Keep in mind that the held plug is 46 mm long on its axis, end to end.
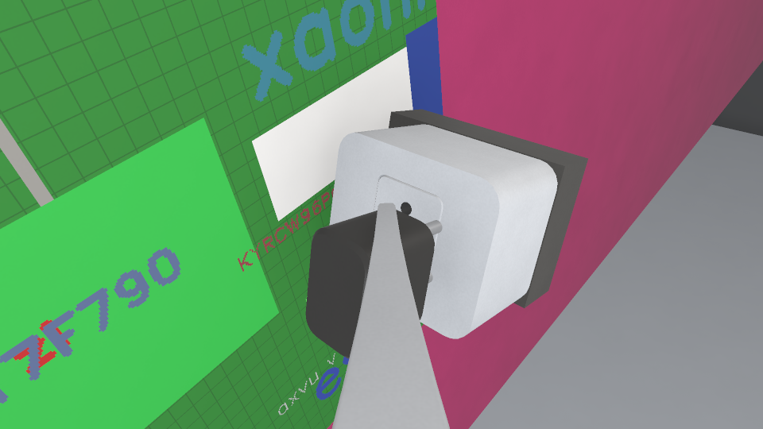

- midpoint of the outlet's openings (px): (401, 233)
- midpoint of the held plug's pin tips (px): (433, 251)
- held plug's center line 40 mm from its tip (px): (348, 289)
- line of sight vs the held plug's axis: 41 degrees
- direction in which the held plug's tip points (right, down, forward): [0.67, -0.21, 0.71]
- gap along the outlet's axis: 4 mm
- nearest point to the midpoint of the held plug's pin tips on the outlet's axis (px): (395, 235)
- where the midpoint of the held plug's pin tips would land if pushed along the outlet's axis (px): (439, 248)
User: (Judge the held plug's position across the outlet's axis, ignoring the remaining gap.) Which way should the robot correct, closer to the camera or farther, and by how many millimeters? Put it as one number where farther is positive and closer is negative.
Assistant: +13 mm
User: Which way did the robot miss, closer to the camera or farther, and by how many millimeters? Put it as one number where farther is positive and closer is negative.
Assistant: -13 mm
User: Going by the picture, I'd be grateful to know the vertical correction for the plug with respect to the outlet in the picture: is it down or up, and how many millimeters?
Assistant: Up, 10 mm
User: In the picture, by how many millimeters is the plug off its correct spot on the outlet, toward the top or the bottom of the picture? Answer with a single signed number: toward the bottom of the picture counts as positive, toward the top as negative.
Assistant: +10 mm
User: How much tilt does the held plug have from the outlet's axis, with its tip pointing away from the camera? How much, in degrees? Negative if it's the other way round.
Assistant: -2
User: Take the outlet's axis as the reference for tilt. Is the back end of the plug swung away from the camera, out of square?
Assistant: Yes
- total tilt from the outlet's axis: 2 degrees
